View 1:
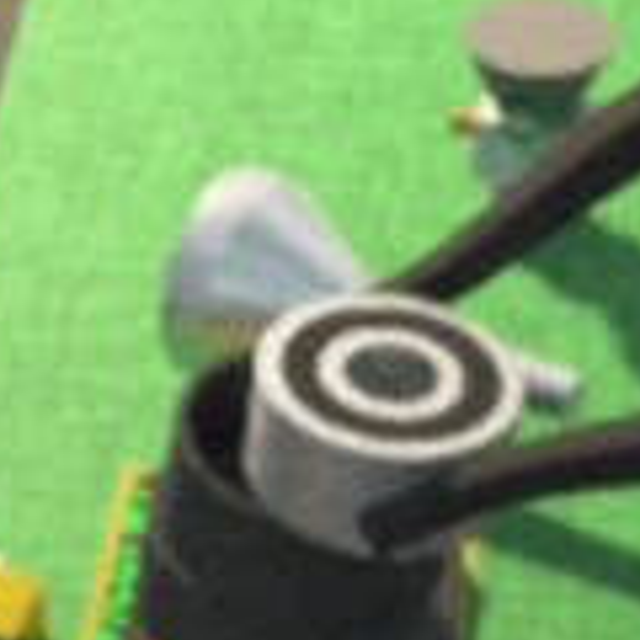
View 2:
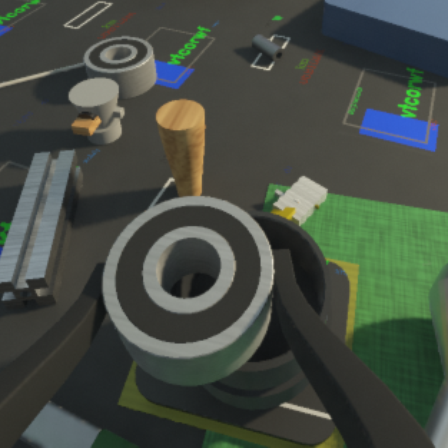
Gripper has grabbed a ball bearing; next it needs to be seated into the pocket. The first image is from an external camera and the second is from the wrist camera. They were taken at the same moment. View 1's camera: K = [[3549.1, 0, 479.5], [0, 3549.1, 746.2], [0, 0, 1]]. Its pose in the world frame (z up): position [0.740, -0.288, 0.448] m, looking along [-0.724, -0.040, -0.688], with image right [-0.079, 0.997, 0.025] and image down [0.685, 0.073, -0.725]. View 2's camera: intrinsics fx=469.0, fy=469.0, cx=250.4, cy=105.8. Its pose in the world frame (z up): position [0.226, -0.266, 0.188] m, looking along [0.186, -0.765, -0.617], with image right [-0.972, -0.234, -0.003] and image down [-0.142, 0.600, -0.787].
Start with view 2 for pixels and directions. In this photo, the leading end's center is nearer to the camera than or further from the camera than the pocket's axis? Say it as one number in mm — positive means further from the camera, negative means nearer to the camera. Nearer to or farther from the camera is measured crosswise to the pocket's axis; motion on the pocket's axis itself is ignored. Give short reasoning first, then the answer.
View 2: leading end at x=195, y=300, pocket at x=250, y=281
View 1: leading end at x=376, y=472, pocket at x=317, y=433
Let g be the gap along the axis, d the offset away from view 2's camera, and s the offset to the right in view 2
s ≈ -17.6 mm
In view 2 it looks -3.4 mm out along the axis: 0.38 g + 0.92 d + 0.13 s = -3.4
In view 1 it looks -4.4 mm out along the axis: 0.78 g - 0.3 d + 0.55 s = -4.4
Solving: g = 5.4 mm, d = -3.5 mm
Answer: -3.5
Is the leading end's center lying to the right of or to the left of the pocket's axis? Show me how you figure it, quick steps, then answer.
Leading end at x=195, y=300, pocket at x=250, y=281
Gap along the axis ≈ 5.5 mm
Pushed straight in, it lands at x=198, y=307
Its miss has a component of 56.5 px to the left
Scale that way ≈ 3.21 px/mm
Offset = 56.5 / 3.21 = 17.6 mm
Answer: left
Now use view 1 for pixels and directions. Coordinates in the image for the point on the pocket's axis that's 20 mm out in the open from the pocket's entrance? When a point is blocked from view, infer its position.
x=335, y=346
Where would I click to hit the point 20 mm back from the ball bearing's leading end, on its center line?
x=390, y=381
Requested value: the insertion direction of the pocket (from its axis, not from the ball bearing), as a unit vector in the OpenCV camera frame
[-0.19, 0.70, 0.69]
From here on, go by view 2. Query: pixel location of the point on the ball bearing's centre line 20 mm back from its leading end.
x=189, y=269
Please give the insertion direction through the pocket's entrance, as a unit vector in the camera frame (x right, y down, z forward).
[0.04, 0.68, 0.73]
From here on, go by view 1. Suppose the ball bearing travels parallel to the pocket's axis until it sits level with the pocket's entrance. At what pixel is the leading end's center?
x=370, y=496
